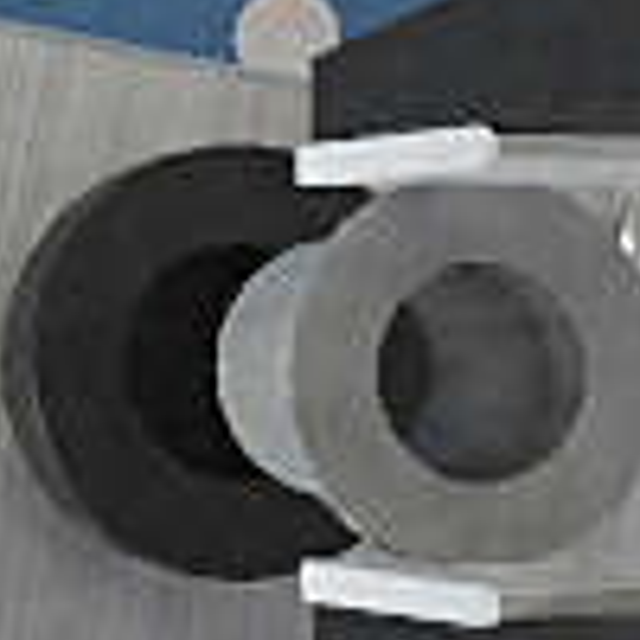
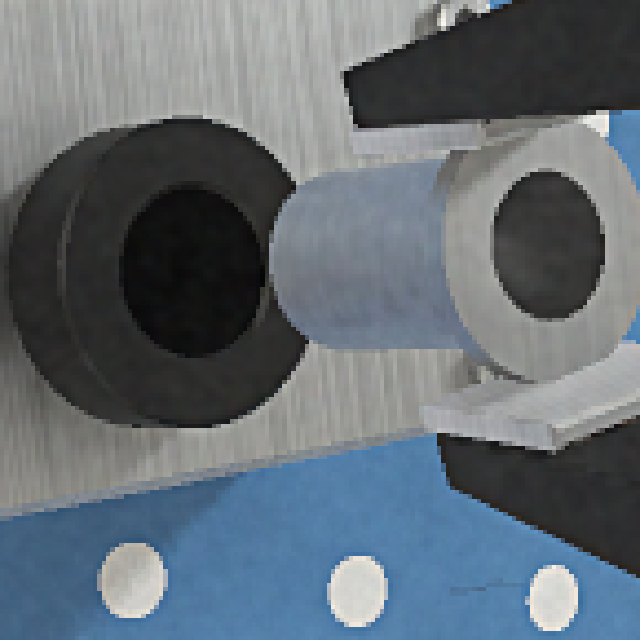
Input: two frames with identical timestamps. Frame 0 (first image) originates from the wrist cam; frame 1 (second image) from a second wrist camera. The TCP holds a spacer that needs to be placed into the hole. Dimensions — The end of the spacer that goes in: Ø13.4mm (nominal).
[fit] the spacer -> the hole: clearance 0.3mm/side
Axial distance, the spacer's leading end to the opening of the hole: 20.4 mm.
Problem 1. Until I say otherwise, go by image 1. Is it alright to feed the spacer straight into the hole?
Yes. It's lined up and straight, so push it straight in.
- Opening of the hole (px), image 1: [245, 362]
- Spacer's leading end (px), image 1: [340, 367]
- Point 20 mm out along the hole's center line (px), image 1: [338, 366]
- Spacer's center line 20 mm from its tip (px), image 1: [460, 371]
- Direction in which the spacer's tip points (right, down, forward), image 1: [-0.31, -0.02, 0.95]
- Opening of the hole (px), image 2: [197, 272]
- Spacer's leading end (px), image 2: [343, 260]
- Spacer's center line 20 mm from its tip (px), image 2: [518, 247]
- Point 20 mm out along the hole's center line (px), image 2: [340, 261]
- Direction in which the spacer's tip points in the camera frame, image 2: [-0.64, 0.04, 0.77]
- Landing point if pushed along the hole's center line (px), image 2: [197, 271]
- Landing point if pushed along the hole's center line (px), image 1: [245, 364]
